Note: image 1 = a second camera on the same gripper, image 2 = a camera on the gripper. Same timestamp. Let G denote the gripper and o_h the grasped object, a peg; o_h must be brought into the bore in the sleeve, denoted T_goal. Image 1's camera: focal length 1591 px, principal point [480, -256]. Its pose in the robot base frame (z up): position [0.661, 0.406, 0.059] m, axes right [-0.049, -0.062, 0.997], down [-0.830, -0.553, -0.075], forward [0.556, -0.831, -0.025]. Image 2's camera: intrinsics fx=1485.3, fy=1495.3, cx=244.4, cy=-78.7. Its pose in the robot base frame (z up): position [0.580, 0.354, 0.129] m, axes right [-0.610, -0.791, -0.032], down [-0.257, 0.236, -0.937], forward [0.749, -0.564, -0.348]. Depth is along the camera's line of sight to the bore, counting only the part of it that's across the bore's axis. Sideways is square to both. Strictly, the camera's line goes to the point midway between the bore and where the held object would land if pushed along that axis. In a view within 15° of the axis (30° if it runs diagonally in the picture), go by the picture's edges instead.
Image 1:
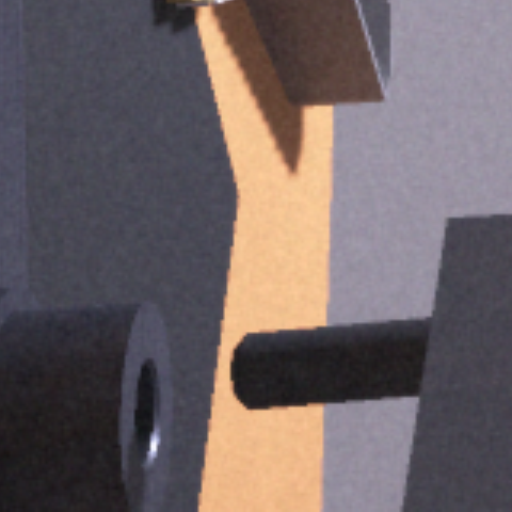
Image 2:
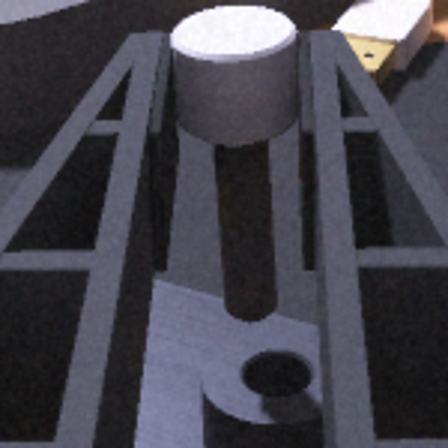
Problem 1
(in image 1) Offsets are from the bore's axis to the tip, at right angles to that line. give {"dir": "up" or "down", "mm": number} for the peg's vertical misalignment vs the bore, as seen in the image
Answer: {"dir": "up", "mm": 2.6}

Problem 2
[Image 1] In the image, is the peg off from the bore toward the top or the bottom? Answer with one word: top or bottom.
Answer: top

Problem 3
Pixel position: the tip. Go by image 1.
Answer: [235, 372]

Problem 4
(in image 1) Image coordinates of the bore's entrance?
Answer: [148, 412]

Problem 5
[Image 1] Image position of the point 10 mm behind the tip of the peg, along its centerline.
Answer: [356, 362]

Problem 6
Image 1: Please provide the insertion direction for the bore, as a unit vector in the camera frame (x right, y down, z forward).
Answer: [-1.00, 0.08, 0.02]

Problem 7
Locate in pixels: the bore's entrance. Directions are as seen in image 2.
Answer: [277, 373]

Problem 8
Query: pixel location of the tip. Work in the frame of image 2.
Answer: [251, 312]

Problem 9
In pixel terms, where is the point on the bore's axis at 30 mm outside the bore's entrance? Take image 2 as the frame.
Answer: [270, 133]

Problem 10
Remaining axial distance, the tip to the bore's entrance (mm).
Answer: 7.4 mm

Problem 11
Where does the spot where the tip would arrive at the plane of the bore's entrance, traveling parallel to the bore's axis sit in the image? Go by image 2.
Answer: [253, 368]

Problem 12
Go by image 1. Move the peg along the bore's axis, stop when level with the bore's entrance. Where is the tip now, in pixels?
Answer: [145, 378]

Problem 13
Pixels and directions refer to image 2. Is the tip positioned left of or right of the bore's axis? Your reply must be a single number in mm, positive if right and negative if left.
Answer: -2.7

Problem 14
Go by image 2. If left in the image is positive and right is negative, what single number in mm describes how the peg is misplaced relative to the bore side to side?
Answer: +2.7 mm
